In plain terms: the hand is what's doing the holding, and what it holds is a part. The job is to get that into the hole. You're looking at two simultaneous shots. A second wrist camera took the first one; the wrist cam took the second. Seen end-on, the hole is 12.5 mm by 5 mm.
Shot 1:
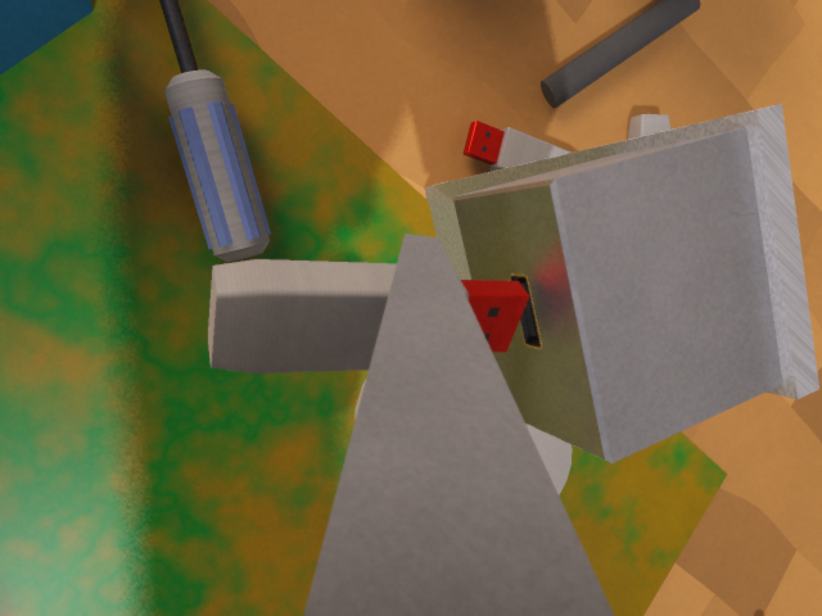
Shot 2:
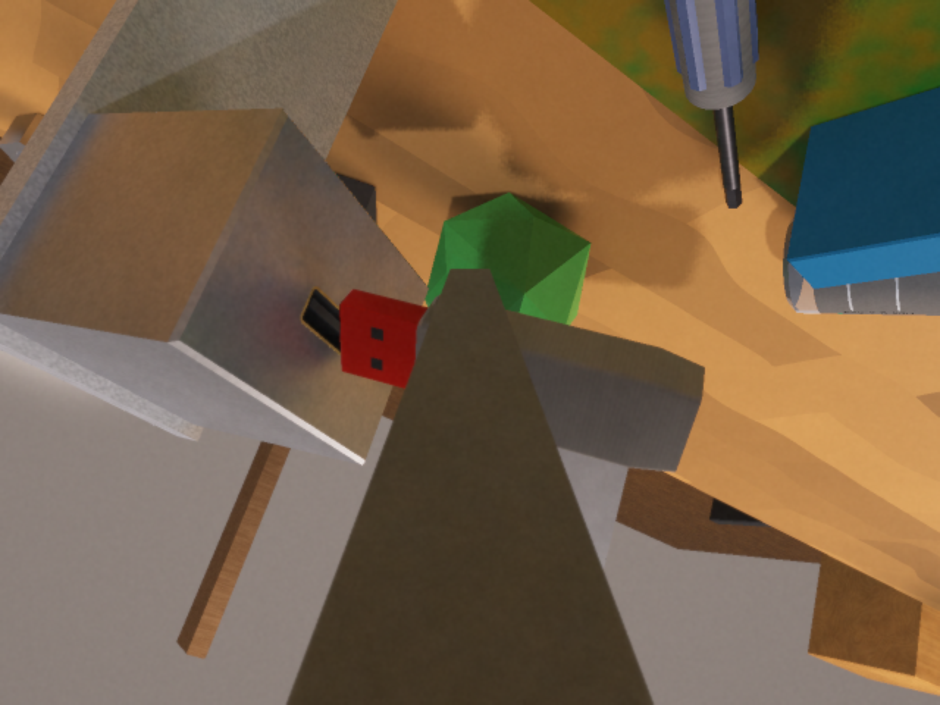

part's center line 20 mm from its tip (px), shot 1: [402, 317]
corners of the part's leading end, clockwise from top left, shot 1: [518, 280], [530, 295], [507, 352], [497, 336]
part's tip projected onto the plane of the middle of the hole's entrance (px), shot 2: [329, 328]
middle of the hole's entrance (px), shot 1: [525, 311]
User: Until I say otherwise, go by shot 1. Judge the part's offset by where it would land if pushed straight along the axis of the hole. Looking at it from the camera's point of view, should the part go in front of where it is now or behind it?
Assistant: behind
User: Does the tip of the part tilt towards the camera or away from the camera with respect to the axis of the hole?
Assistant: away
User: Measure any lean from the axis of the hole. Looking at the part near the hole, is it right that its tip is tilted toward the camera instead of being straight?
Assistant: No
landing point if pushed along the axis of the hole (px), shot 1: [528, 311]
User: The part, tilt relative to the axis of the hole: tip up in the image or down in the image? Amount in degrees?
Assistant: 16° down
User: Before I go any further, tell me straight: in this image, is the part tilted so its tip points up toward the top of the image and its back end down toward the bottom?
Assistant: No
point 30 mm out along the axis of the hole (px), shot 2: [520, 349]
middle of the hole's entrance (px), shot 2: [331, 324]
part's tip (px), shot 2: [346, 330]
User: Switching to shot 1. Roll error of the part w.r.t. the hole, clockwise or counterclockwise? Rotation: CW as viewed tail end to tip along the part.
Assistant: clockwise
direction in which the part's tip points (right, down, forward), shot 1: [0.93, 0.00, 0.37]
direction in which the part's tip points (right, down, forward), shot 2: [-0.95, -0.25, 0.19]
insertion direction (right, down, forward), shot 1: [0.90, -0.29, 0.34]
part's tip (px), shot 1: [513, 317]
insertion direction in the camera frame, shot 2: [-0.88, -0.13, 0.45]
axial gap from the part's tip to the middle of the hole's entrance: 3.0 mm
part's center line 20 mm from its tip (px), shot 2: [479, 365]
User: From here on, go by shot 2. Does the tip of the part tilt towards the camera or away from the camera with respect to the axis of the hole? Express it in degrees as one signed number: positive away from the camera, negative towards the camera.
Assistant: -16
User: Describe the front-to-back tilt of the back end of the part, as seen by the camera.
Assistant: Leaning away from the camera
